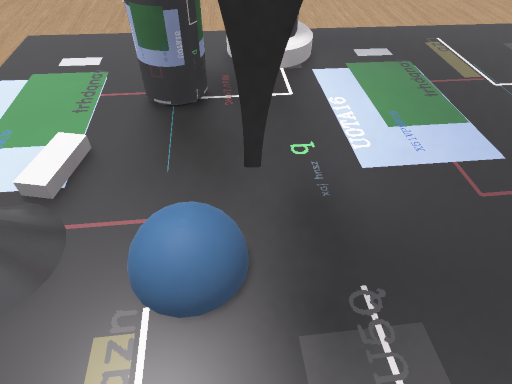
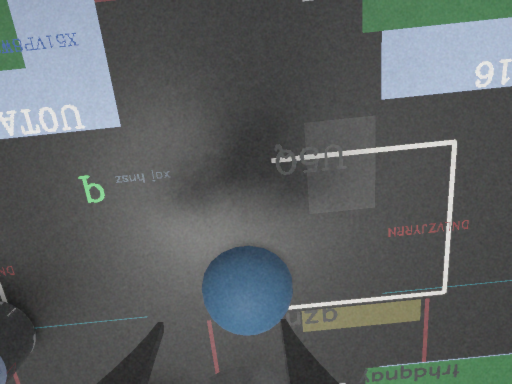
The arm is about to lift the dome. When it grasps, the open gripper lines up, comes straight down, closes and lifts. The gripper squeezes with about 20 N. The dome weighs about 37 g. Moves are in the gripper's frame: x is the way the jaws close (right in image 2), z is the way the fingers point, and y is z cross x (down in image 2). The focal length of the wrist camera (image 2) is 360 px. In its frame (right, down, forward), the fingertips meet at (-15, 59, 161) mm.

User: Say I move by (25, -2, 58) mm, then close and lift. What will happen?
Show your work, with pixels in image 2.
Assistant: Open fingertips: (226, 258) and (313, 256)
Their height above the table: 22 mm
Way in: clear.
Between the pads: nothing. They close 9 mm to the side of it.
Answer: The fingers miss it, and close on air.

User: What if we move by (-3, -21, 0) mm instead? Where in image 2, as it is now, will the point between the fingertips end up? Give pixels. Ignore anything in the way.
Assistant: (212, 283)

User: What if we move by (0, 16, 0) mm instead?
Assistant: (224, 354)

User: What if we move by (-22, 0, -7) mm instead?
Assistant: (169, 336)

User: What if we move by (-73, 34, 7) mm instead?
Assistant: (77, 377)

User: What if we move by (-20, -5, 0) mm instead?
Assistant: (177, 315)

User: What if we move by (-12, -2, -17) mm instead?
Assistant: (188, 349)

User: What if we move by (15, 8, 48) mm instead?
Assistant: (253, 281)
